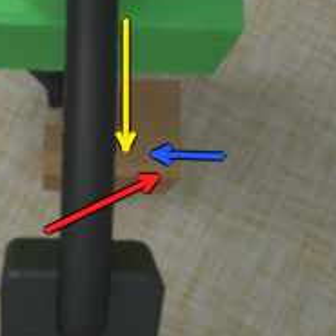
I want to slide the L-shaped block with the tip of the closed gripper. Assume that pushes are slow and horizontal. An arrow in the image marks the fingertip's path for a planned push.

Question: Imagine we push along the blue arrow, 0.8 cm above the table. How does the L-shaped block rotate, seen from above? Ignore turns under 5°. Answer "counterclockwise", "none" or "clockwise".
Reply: none

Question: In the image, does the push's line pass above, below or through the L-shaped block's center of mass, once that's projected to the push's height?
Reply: Through it

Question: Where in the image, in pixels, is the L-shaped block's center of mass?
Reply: (119, 148)
